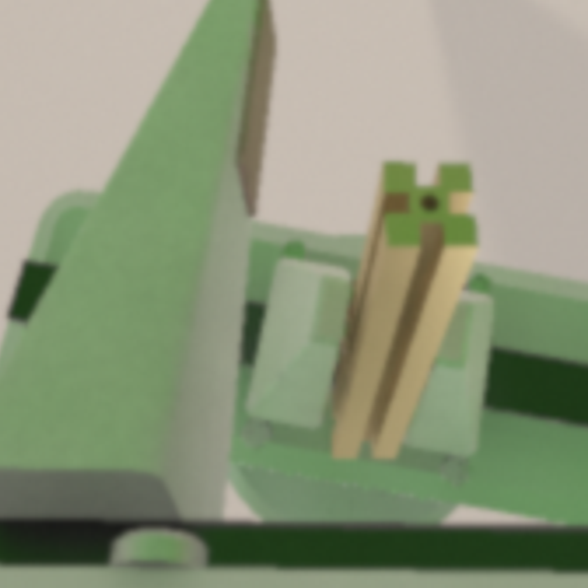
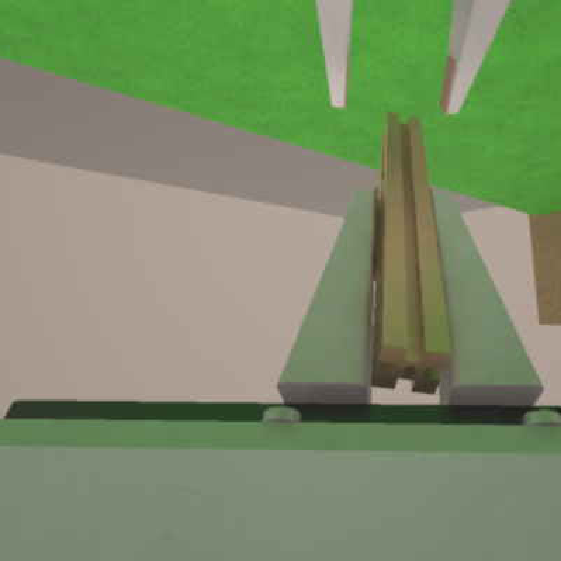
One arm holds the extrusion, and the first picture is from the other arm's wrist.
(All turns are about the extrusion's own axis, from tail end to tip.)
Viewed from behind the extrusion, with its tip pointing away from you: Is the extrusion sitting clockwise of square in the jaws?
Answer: yes
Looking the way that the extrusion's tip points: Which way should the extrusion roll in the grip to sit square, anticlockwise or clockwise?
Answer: anticlockwise
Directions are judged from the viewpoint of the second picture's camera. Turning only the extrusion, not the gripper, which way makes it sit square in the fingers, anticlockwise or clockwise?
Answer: anticlockwise
